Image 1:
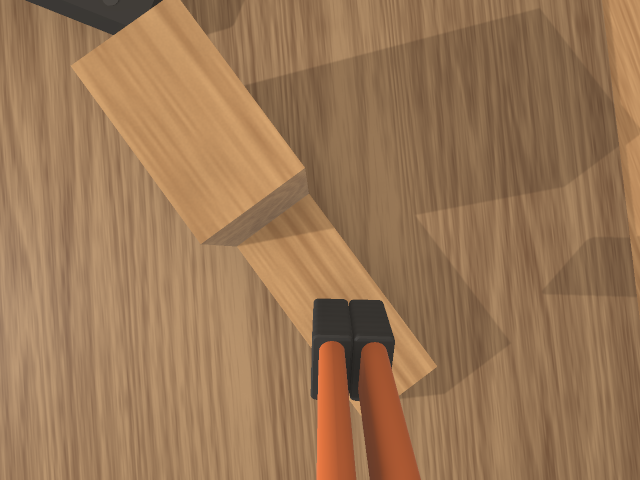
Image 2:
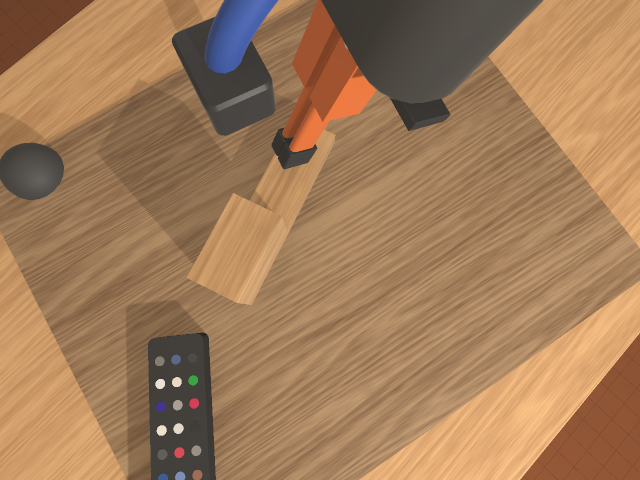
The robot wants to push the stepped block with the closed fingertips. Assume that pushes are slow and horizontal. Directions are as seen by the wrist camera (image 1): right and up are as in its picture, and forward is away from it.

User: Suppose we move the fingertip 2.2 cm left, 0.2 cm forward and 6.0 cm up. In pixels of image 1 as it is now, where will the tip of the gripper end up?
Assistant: [279, 145]

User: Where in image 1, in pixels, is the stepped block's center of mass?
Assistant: [253, 195]

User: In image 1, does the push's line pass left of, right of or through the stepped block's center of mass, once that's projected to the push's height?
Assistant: Right of it

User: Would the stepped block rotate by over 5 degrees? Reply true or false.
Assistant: true
